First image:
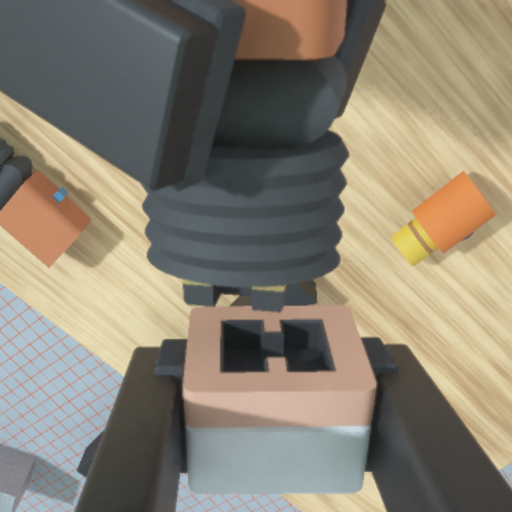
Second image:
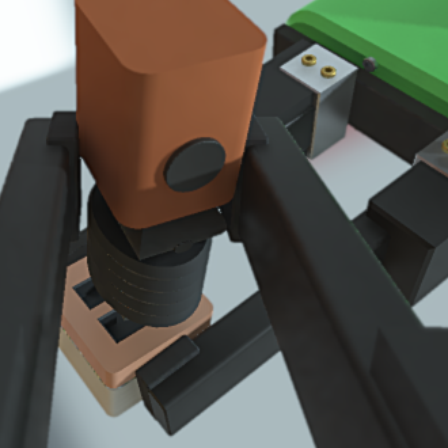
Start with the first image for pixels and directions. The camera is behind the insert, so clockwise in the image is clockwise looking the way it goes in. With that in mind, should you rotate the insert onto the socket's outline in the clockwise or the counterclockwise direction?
Rotate it in the counterclockwise direction.
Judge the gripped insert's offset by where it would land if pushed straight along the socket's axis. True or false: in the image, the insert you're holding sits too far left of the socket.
True
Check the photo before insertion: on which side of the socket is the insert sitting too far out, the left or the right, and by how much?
The left, 6.1 mm
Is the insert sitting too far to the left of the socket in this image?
Yes
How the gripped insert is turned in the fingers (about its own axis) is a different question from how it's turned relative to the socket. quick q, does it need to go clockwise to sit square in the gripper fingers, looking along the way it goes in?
yes
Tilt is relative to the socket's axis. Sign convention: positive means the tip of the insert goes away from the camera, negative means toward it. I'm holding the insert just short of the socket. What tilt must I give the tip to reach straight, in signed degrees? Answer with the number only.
-2.0
